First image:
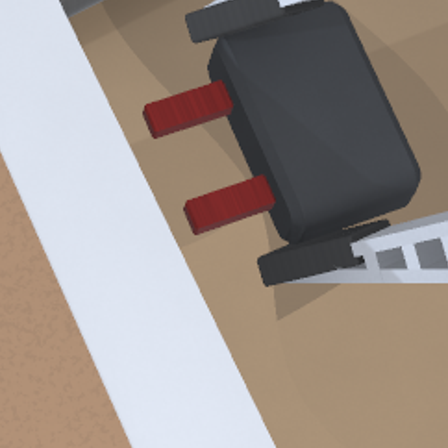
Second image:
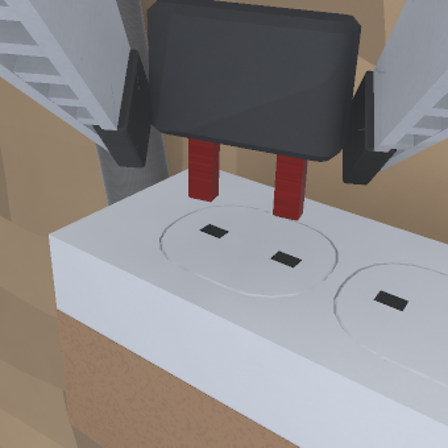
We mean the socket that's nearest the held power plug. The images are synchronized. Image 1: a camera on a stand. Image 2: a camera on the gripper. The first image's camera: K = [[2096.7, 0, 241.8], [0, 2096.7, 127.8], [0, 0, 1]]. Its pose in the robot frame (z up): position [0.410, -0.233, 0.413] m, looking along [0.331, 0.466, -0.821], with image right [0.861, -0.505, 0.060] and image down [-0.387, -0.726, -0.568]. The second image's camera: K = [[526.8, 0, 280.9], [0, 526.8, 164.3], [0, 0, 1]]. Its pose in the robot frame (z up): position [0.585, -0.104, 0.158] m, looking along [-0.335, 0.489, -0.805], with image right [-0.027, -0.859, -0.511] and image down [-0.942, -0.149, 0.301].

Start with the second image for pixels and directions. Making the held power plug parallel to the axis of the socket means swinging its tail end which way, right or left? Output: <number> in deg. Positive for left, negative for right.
0

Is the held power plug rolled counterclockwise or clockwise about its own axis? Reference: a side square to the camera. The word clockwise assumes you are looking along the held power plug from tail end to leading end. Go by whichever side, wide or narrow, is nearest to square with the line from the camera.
Clockwise

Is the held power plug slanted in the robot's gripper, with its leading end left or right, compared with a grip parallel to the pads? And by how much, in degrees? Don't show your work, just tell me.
2 degrees right

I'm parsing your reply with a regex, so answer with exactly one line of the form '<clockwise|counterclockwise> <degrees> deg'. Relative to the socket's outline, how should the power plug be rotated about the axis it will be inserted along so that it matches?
clockwise 13 deg

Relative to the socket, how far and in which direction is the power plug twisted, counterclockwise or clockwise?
It's twisted 13° counterclockwise.

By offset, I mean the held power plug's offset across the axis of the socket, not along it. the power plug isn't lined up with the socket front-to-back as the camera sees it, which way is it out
forward, toward the camera

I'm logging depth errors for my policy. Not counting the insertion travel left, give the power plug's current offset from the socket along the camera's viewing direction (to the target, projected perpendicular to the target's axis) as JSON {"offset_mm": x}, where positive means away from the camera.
{"offset_mm": -1.5}

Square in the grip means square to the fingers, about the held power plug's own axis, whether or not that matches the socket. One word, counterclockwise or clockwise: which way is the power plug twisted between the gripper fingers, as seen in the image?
clockwise

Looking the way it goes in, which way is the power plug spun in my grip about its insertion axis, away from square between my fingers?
Clockwise

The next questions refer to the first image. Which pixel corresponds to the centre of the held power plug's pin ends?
(168, 170)

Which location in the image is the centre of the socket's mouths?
(115, 195)

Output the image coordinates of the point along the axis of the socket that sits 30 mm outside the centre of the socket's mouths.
(252, 150)

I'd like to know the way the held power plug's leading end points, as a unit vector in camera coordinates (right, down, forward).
[-0.91, 0.30, -0.28]

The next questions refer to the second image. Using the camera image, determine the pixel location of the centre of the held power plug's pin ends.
(244, 206)

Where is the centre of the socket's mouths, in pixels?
(248, 244)

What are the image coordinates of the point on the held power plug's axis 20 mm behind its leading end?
(248, 128)

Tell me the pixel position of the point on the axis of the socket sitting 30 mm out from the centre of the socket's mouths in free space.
(255, 133)

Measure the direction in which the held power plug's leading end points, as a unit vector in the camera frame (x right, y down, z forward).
[-0.07, 0.92, 0.38]

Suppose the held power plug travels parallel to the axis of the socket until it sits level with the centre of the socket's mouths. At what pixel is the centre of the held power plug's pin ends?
(242, 247)

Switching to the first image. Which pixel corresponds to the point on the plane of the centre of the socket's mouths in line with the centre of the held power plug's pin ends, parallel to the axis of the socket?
(114, 188)

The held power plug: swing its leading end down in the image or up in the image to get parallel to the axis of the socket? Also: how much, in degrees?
0 degrees
